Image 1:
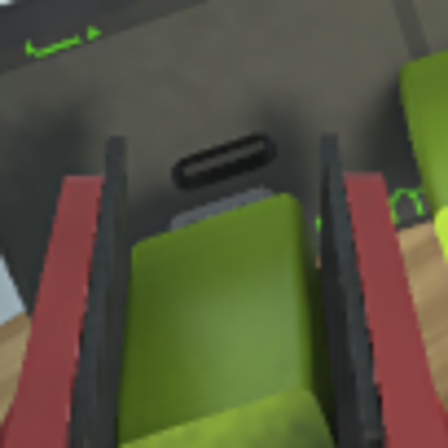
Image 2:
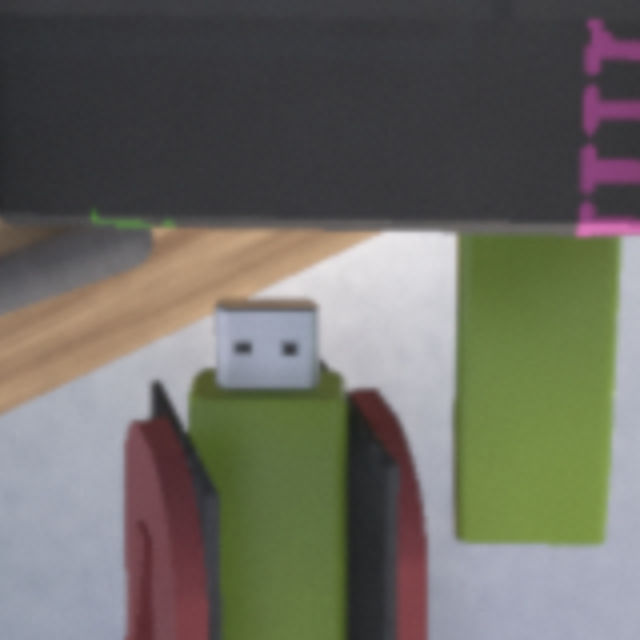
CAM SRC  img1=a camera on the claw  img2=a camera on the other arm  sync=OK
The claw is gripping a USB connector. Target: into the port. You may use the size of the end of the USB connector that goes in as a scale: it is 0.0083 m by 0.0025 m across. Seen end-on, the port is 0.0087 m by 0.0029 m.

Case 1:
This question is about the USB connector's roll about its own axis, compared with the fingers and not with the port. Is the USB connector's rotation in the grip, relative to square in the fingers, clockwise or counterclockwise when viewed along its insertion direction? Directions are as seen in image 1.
Counterclockwise
